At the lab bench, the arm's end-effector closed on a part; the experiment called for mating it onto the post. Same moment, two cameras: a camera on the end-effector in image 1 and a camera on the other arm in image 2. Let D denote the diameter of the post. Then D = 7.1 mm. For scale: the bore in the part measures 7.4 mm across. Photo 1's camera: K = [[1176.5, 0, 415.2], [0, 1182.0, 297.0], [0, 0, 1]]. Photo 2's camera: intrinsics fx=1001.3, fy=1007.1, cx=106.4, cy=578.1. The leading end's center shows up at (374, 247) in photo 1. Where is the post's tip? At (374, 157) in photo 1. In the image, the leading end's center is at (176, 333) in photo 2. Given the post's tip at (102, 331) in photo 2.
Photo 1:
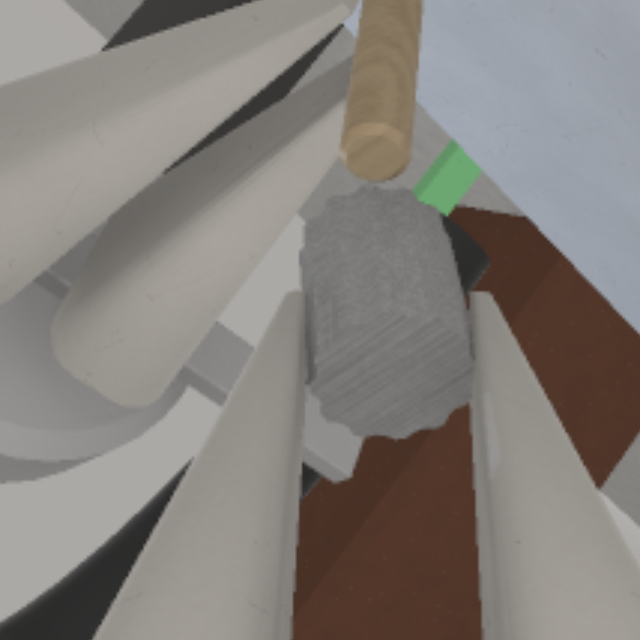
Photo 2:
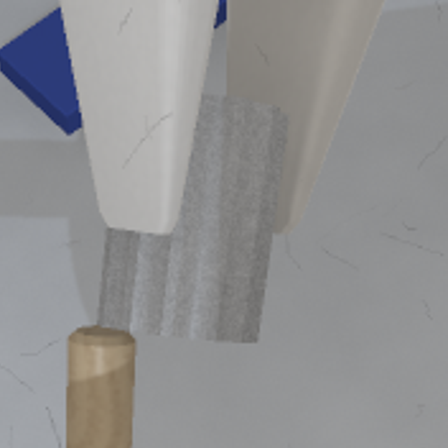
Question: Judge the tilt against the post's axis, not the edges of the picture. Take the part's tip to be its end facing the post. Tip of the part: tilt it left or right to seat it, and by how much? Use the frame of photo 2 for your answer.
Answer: Right by 4°
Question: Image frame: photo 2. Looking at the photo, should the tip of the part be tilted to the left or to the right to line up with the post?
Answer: To the right.
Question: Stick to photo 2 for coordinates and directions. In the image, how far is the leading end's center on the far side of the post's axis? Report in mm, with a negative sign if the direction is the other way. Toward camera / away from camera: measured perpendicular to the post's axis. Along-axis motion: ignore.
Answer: -7.0
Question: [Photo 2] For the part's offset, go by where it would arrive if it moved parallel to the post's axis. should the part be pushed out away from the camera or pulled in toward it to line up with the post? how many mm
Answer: pushed out away from the camera, 7.0 mm
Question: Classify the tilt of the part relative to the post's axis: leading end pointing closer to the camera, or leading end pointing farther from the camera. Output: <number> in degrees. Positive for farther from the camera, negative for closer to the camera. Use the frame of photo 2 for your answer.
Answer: -9
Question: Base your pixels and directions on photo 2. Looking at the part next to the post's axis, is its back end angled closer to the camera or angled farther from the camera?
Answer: farther
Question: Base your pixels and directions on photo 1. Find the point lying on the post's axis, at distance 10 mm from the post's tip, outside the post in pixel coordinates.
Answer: (367, 221)
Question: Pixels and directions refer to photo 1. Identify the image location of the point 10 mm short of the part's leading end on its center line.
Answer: (384, 309)
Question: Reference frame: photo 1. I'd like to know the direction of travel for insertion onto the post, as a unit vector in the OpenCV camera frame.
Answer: [0.04, -0.67, 0.74]
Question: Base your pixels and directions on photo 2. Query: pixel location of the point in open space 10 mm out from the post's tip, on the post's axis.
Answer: (104, 228)
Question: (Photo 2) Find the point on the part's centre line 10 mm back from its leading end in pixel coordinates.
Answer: (189, 223)
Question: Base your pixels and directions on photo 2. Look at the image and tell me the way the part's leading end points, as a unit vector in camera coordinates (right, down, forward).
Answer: [-0.10, 0.95, 0.28]
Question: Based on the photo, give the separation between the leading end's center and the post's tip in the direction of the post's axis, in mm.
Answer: 1.4
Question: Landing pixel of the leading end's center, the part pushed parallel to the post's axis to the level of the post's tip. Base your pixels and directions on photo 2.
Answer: (175, 348)
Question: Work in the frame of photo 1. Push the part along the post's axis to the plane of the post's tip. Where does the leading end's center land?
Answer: (375, 238)
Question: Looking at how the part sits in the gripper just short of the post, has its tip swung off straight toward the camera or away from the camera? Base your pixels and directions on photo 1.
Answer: Its tip has swung 4° away from the camera.
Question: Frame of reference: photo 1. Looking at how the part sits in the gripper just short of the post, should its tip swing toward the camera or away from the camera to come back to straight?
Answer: Its tip should swing 4° toward the camera.
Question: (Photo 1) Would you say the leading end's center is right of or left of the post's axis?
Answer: right
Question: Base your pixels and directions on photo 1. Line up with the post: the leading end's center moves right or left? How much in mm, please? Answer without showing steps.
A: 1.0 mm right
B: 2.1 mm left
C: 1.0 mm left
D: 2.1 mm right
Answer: C
